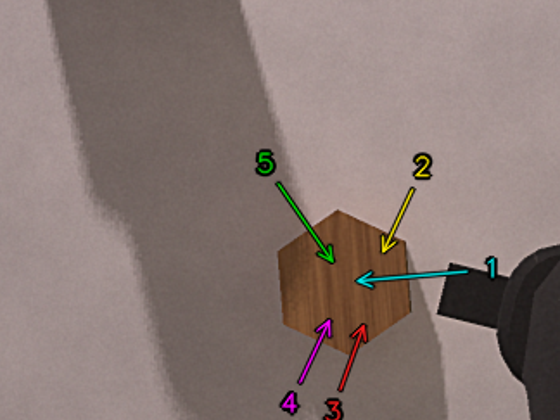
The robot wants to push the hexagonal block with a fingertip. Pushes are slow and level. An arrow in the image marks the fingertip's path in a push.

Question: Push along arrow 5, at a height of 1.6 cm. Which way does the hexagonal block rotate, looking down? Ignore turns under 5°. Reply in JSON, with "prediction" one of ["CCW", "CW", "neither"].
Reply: {"prediction": "neither"}
